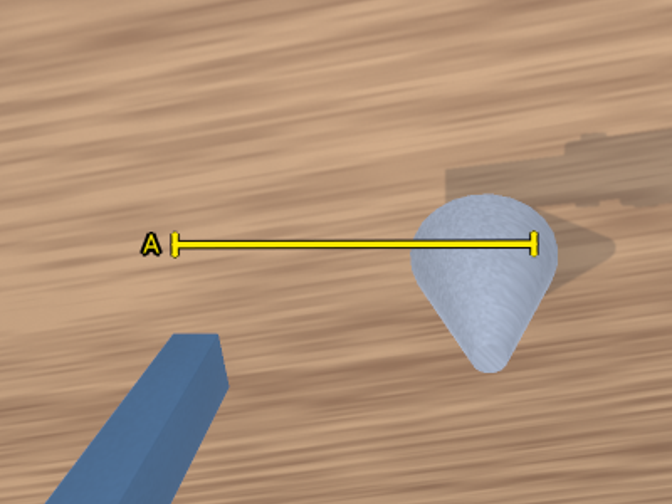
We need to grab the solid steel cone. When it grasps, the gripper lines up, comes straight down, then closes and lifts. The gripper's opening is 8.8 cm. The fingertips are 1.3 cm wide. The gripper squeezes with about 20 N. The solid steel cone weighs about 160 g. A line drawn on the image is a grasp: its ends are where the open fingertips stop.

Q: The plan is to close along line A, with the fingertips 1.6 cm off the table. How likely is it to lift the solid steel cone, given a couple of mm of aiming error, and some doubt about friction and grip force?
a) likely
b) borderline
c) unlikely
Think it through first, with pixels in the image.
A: Open fingertips: (174, 244) and (533, 243)
Way in: clear.
The fingers overlap it by 0.6 cm from their tips.
They only catch its edge, so the first finger pushes it aside.
Answer: c
